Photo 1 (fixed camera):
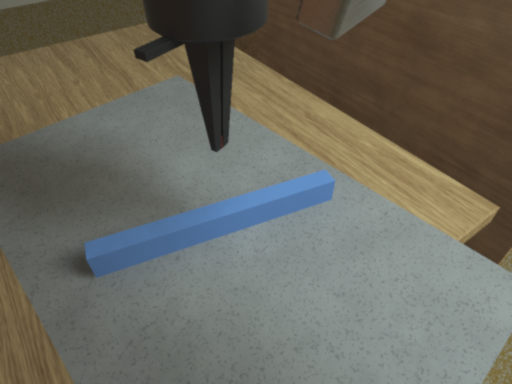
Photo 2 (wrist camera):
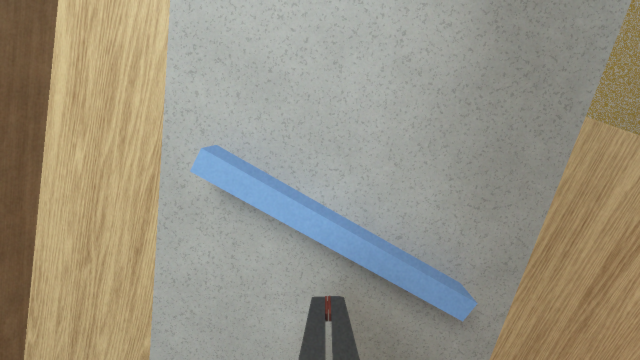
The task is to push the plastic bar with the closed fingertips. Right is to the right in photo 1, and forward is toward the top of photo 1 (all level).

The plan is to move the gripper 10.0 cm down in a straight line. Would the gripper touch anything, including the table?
Yes
